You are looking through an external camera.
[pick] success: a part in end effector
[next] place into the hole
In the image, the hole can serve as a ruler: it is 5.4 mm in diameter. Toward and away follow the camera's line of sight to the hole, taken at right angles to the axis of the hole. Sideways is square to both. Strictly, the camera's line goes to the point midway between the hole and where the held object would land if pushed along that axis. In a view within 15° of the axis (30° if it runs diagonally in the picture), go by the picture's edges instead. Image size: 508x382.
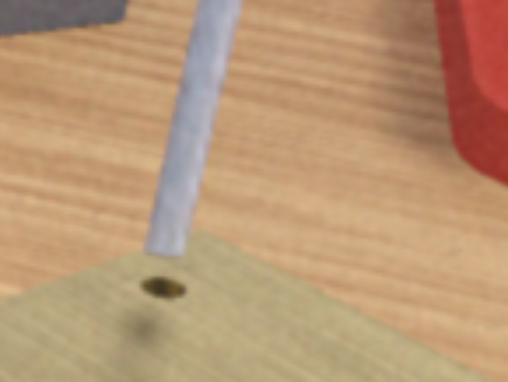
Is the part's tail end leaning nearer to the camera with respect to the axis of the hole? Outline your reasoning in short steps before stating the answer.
If it were straight, the part would be seen about 64° from end-on
It's seen about 82° from end-on
Its tail end leans 82 - 64 = 18° further from the camera, so its leading end points nearer to the camera
Answer: No
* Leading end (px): [163, 255]
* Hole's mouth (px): [163, 288]
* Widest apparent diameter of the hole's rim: 47 px
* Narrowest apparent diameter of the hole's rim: 21 px
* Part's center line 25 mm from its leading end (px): [212, 34]
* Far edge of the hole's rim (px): [166, 277]
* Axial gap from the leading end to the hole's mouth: 4.6 mm
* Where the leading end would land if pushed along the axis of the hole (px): [154, 290]
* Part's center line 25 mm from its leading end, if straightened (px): [215, 50]
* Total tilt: 18 deg
